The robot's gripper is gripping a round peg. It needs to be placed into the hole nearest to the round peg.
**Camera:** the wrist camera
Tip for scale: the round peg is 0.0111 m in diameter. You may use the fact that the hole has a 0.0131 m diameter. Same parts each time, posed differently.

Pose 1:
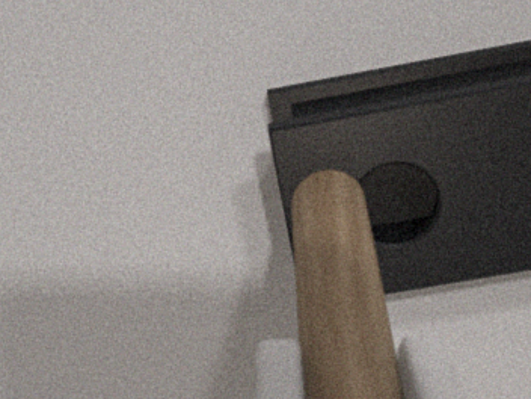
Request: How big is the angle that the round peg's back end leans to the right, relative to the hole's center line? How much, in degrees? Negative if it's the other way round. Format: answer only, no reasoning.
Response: 0

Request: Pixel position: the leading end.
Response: (328, 205)

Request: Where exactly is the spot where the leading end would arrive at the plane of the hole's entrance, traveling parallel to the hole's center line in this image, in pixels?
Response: (327, 200)

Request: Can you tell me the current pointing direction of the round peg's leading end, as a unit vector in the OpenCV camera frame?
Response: [-0.02, -0.59, 0.81]

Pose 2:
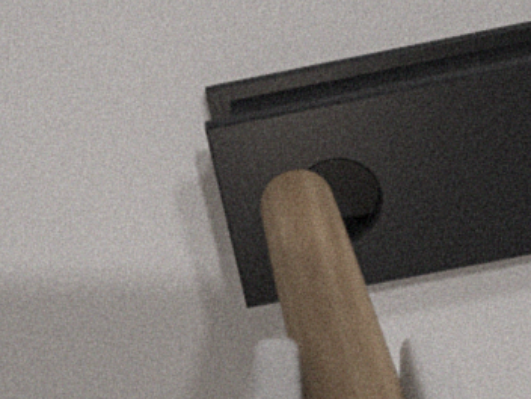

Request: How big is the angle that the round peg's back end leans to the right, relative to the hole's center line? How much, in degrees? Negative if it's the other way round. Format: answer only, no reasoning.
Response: 3

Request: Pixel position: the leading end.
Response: (297, 205)

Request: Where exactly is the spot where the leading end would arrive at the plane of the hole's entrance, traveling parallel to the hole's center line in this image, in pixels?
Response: (296, 204)

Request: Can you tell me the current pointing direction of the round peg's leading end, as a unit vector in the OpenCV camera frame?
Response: [-0.11, -0.58, 0.80]
